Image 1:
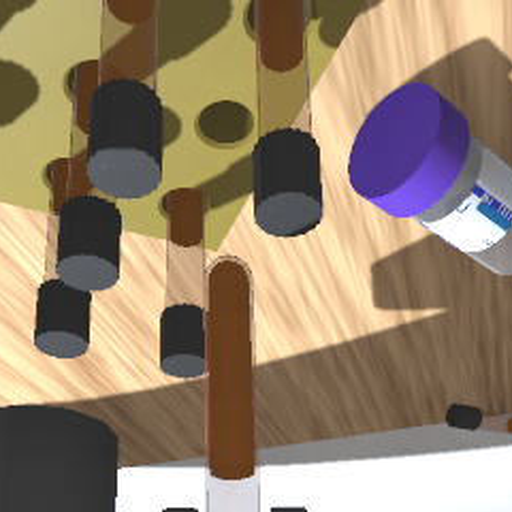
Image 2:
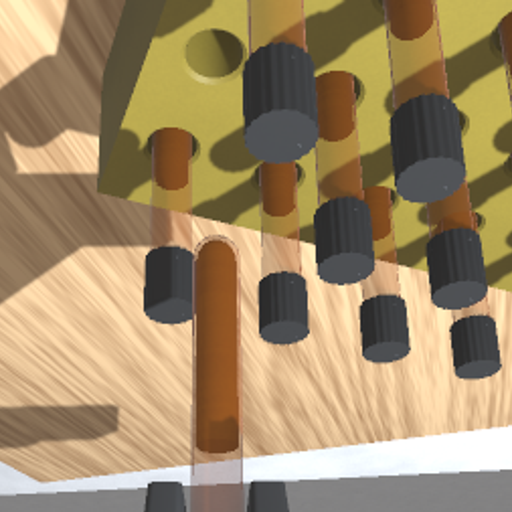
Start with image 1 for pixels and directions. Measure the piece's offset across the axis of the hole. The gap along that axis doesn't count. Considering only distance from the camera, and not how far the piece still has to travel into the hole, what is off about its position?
It is too close to the camera
